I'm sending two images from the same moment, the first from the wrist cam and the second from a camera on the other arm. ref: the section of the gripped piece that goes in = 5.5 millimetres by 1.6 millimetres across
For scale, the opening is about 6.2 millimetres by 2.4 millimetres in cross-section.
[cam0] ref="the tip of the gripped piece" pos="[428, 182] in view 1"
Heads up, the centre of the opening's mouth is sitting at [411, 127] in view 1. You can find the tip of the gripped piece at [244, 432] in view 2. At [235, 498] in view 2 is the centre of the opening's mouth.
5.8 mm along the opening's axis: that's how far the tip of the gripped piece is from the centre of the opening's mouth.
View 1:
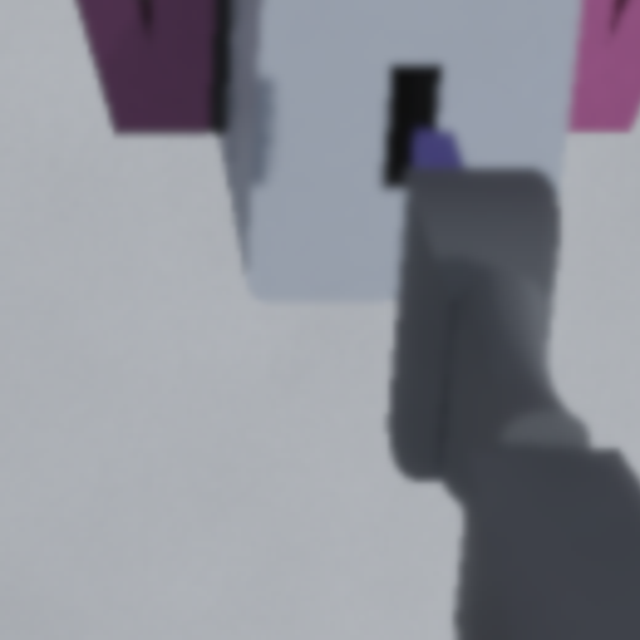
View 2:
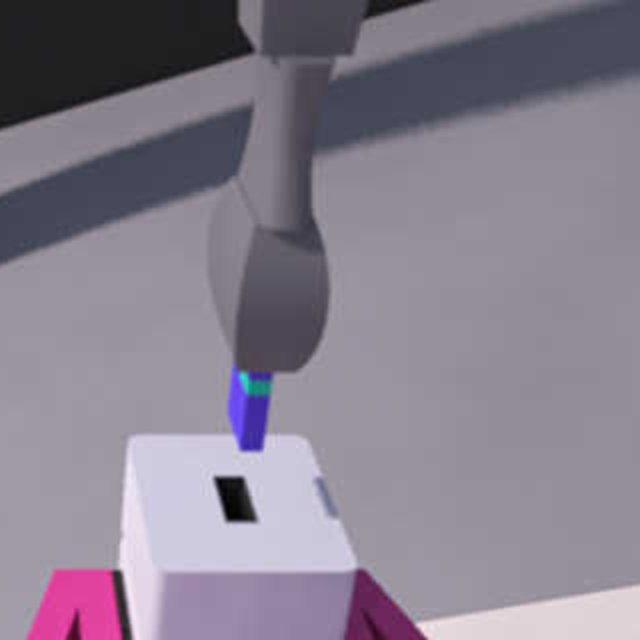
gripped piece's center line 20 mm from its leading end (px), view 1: [501, 422]
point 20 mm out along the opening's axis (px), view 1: [479, 351]
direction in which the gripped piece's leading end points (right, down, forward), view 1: [-0.04, -0.53, 0.85]
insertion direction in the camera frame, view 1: [-0.04, -0.53, 0.85]
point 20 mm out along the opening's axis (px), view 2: [266, 246]
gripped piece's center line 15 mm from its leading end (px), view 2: [269, 236]
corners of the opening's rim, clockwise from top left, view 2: [212, 475], [244, 475], [258, 522], [225, 522]
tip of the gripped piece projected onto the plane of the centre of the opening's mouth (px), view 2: [236, 500]
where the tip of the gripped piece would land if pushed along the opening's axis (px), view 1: [410, 123]

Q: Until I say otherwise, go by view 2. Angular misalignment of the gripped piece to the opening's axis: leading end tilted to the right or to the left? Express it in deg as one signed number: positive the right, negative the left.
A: 0.0
